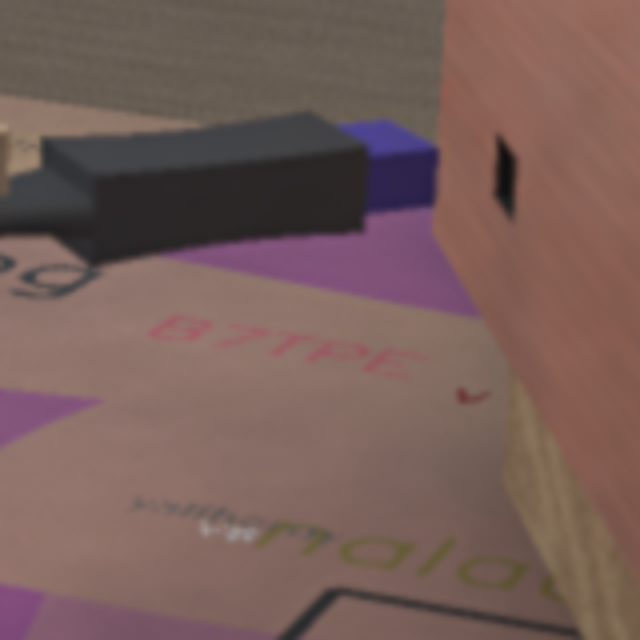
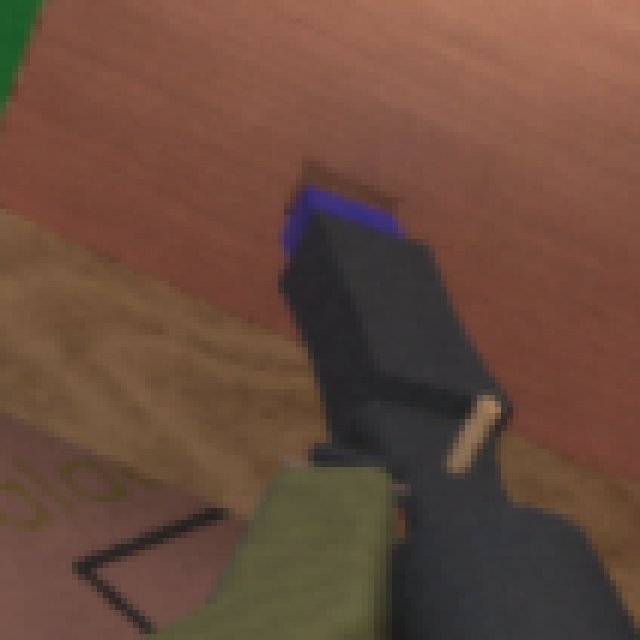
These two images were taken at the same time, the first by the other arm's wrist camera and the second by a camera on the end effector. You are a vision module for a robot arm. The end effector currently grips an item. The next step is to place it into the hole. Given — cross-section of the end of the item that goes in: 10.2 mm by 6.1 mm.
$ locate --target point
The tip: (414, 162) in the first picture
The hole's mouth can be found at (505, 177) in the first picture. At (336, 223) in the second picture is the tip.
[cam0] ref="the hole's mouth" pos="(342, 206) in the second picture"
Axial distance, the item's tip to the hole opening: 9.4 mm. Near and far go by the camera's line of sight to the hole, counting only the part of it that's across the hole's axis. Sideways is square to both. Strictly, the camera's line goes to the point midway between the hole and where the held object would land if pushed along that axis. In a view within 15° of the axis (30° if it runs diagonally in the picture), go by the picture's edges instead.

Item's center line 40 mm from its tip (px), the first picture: (33, 205)
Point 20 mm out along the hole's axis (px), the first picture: (307, 176)
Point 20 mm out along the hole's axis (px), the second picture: (317, 273)
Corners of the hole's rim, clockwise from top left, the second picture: (307, 157), (401, 199), (376, 254), (282, 212)
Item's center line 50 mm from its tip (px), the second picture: (469, 534)
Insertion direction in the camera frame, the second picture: [0.00, -0.24, 0.97]
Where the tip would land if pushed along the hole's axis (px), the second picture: (347, 194)
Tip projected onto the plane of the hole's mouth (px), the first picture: (506, 163)
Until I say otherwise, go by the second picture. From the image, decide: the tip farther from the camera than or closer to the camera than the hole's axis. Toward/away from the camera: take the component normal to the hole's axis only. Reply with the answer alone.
Closer
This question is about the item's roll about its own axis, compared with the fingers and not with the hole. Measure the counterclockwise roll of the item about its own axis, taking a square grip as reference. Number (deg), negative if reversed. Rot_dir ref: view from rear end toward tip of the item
-29
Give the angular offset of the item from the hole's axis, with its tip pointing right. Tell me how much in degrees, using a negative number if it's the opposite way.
-20
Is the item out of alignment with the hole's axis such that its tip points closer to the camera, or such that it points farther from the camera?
Closer
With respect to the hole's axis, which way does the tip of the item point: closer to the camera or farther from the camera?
Closer
